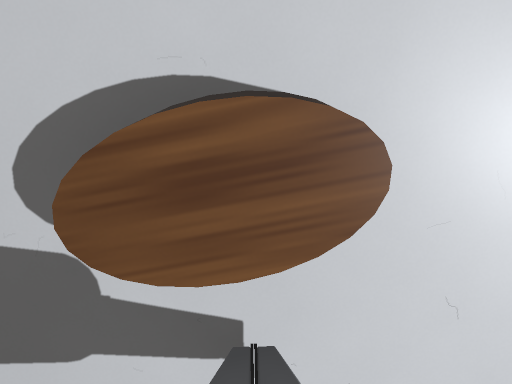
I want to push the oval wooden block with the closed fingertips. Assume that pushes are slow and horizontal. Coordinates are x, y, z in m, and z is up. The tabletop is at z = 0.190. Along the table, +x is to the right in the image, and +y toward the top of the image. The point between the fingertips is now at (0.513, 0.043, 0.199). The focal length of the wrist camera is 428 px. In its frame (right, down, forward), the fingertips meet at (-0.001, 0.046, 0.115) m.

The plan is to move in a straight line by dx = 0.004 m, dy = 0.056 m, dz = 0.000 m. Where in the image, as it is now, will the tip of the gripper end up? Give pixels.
(273, 158)

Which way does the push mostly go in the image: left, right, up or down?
up

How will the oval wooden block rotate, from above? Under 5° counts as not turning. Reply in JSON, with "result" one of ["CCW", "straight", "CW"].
{"result": "CCW"}

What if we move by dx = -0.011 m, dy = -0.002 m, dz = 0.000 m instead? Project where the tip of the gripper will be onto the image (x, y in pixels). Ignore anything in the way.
(214, 371)

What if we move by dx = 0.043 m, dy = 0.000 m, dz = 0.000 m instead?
(414, 361)
